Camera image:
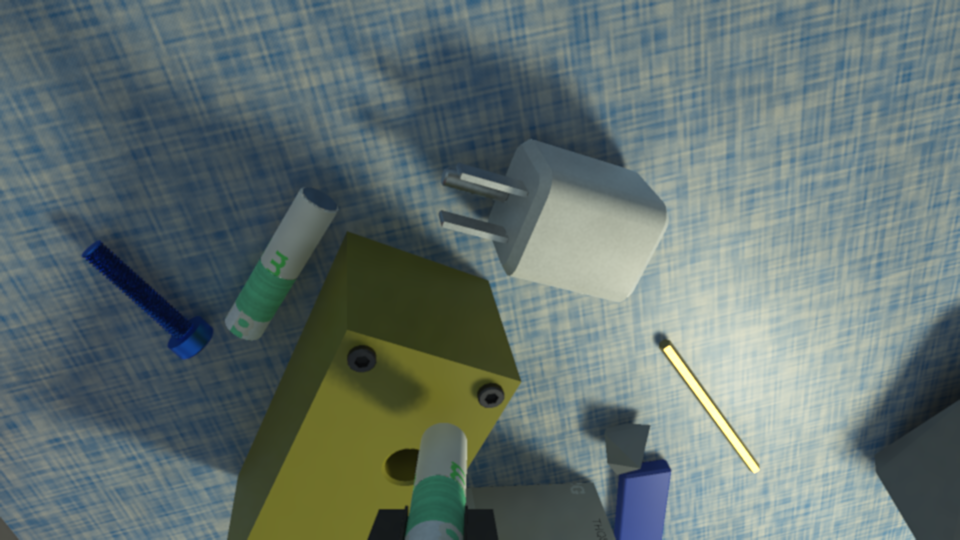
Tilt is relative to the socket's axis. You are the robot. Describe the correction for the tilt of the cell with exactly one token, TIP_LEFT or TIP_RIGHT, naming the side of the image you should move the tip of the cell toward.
TIP_LEFT
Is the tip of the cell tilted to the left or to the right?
The tip is tilted to the right.
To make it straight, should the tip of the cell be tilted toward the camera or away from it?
The tip should be tilted 16° toward the camera.
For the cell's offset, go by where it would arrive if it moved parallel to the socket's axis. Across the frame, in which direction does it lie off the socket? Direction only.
right
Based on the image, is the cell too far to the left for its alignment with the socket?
No
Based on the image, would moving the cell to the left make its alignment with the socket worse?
No
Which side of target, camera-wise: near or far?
Near.
